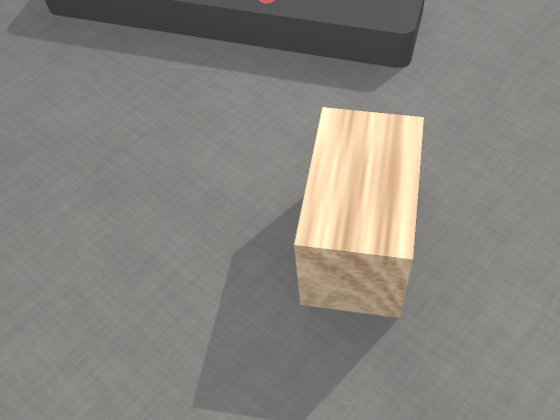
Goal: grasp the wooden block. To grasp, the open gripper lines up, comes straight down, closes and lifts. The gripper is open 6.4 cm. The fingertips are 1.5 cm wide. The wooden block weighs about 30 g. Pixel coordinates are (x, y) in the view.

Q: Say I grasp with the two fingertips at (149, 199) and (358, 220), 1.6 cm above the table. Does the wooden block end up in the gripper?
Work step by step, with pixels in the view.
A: Way in: a finger hits the wooden block at (361, 207).
Answer: No
